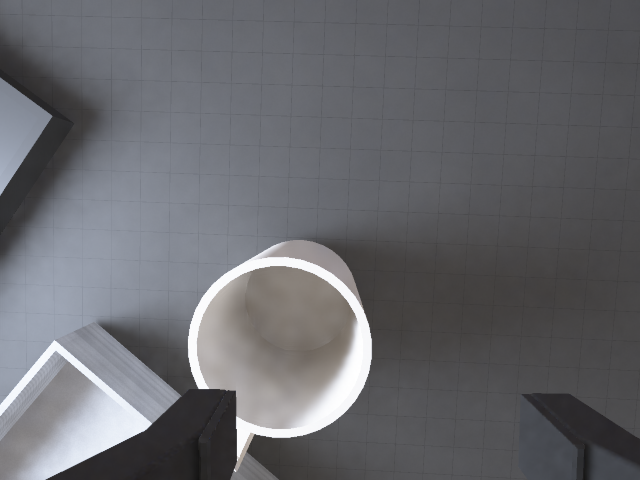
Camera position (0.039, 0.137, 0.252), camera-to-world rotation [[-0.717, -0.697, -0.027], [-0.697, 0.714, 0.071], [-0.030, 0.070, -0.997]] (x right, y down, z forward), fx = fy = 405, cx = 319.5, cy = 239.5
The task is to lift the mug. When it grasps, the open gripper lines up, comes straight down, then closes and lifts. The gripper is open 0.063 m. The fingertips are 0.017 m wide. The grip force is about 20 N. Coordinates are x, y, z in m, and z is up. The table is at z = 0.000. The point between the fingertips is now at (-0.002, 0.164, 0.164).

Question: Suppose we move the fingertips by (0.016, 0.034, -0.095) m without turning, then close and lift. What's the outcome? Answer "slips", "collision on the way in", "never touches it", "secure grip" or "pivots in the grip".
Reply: collision on the way in

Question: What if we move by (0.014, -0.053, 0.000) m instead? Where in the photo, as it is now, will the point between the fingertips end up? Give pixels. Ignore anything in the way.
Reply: (503, 216)

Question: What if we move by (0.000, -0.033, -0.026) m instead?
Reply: (449, 299)

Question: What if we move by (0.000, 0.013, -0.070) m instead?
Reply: (333, 357)
